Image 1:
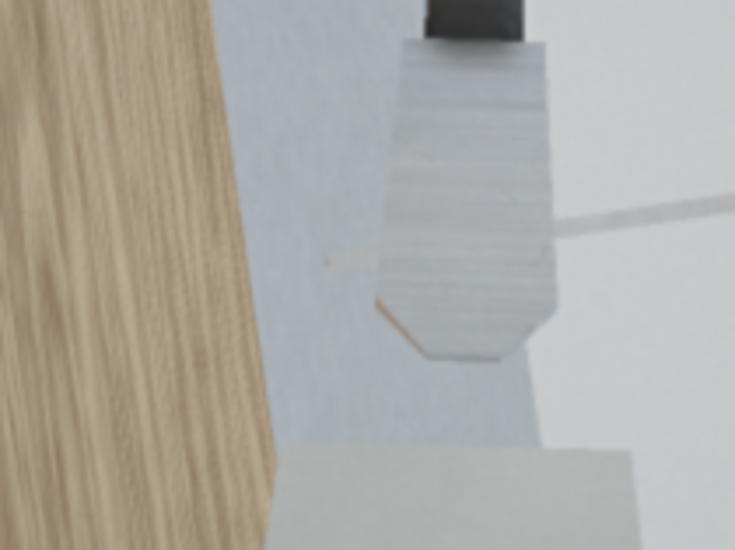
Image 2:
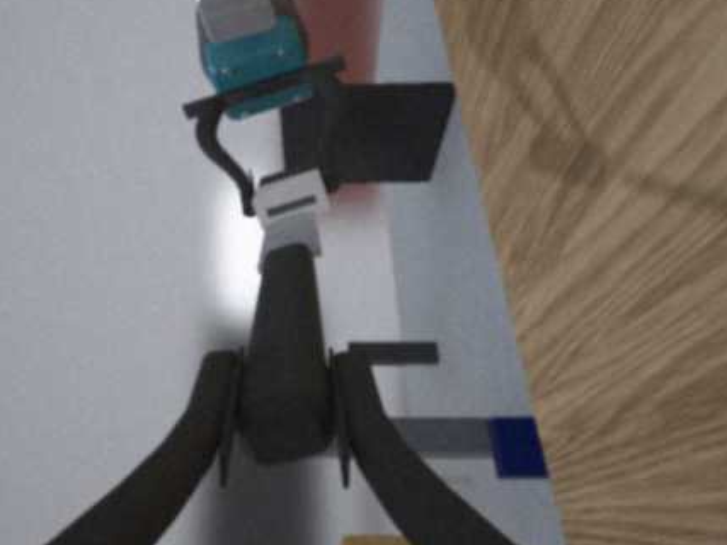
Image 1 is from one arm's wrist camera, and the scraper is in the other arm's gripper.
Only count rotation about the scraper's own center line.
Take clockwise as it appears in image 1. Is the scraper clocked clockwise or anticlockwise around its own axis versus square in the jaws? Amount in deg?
18 deg clockwise
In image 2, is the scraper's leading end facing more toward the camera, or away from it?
Away
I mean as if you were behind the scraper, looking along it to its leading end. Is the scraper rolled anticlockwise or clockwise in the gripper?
Anticlockwise
